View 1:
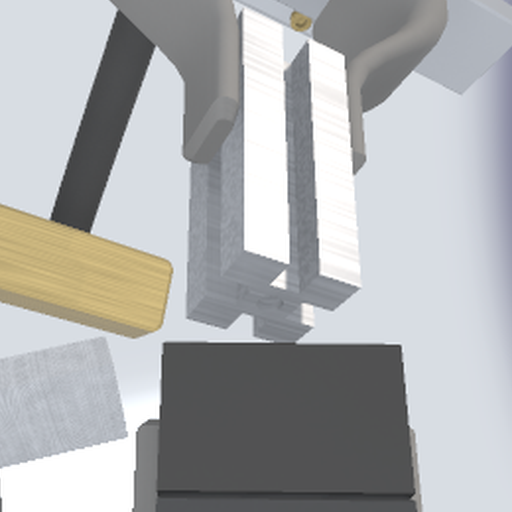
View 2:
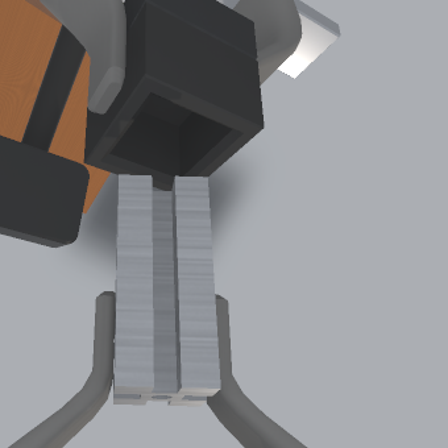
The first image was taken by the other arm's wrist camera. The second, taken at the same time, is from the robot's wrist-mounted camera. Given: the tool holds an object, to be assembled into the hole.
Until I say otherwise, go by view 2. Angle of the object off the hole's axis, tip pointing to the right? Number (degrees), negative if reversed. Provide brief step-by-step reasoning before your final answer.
Tip at (158, 201)
30 mm back along its center line: (160, 316)
If it were straight, that would be at (158, 317)
The difference has a component of 1.5 px to the right
At about 4.52 px/mm, that's 1.5 / 4.52 = 0.3 mm
Its back end leans asin(0.3 / 30) = 1° that way, so its tip points to the left
So: -1
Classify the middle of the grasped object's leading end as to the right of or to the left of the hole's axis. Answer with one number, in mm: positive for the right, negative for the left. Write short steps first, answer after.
Tip at (158, 201), hole at (168, 147)
Gap along the axis ≈ 13.3 mm
Pushed straight in, it lands at (158, 157)
Its miss has a component of 10.2 px to the left
Scale that way ≈ 4.02 px/mm
Offset = 10.2 / 4.02 = 2.5 mm
So: -2.5
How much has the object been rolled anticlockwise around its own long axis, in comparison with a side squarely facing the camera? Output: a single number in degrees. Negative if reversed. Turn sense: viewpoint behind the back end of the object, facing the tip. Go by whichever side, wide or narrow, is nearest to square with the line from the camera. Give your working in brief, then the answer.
Across its tip, its midline runs from (117, 200) to (199, 202)
Square to the camera, that would run from (117, 203) to (200, 200)
So it's rolled about 7° clockwise
So: -7
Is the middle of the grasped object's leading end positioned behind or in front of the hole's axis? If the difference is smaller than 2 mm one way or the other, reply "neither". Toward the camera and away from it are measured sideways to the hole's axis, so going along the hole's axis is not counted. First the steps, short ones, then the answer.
View 2: tip at (158, 201), hole at (168, 147)
View 1: tip at (270, 303), hole at (271, 392)
Let g be the gap along the axis, d the offset away from view 2's camera, and s the offset to the right in view 2
s ≈ -2.5 mm
In view 2 it looks 12.3 mm out along the axis: 0.77 g + 0.64 d + 0.01 s = 12.3
In view 1 it looks 0.1 mm across the axis (right is positive): 0.62 d + 0.79 s = 0.1
Solving: g = 13.2 mm, d = 3.3 mm
So: behind
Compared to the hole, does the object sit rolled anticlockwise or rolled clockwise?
anticlockwise
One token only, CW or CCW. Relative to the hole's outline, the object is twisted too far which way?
CCW
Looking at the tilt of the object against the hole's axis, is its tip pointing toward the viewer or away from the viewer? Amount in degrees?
1 deg away
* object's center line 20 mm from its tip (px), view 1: (268, 201)
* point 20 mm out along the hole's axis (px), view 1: (269, 282)
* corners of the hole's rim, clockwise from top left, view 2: (153, 100), (233, 135), (180, 184), (109, 159)
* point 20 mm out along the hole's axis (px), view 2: (169, 218)
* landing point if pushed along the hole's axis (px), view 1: (271, 380)
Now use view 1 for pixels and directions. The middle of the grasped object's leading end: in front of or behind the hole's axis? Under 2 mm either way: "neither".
in front
